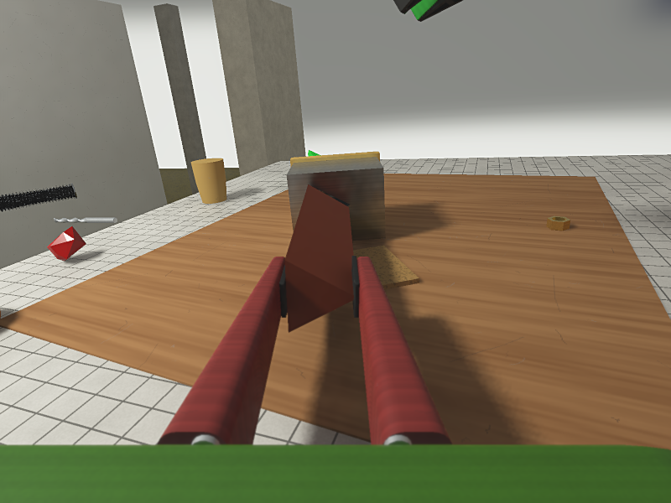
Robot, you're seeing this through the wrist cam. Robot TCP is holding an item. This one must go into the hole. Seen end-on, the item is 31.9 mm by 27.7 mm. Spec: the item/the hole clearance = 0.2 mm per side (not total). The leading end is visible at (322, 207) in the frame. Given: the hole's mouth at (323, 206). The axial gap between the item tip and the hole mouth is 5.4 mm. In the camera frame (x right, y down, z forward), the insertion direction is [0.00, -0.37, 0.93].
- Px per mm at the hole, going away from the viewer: 1.4
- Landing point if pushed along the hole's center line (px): (322, 205)

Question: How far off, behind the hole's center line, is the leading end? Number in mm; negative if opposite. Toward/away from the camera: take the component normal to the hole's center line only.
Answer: -0.8

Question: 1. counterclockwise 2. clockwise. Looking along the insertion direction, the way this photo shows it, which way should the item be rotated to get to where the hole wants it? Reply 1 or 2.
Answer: 1

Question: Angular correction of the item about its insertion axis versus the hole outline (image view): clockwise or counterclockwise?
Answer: counterclockwise
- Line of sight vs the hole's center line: 15.4 degrees
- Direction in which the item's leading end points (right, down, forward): [0.00, -0.37, 0.93]
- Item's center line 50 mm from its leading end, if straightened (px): (319, 230)
